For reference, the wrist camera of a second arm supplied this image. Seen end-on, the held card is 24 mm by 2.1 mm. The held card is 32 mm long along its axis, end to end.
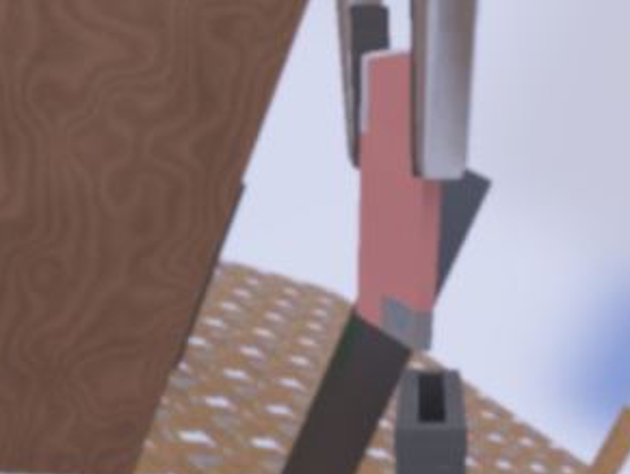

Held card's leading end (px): (390, 331)
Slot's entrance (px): (430, 395)
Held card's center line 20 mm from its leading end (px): (397, 162)
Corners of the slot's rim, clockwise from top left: (418, 372), (443, 372), (446, 423), (415, 423)
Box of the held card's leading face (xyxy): [356, 314, 431, 352]
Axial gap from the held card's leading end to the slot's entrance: 7.8 mm
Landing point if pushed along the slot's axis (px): (391, 391)

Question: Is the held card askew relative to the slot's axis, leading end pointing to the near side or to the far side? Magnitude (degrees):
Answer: 0°

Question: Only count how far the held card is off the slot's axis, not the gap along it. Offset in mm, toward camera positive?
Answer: -2.5 mm

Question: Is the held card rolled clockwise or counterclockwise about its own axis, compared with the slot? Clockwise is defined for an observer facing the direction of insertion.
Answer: Counterclockwise

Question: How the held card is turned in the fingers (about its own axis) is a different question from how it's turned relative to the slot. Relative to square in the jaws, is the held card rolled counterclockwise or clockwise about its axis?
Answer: Counterclockwise

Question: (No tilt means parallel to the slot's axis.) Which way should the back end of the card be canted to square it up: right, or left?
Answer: It should be canted left.

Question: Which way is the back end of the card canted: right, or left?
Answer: It's canted right.
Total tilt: 3°
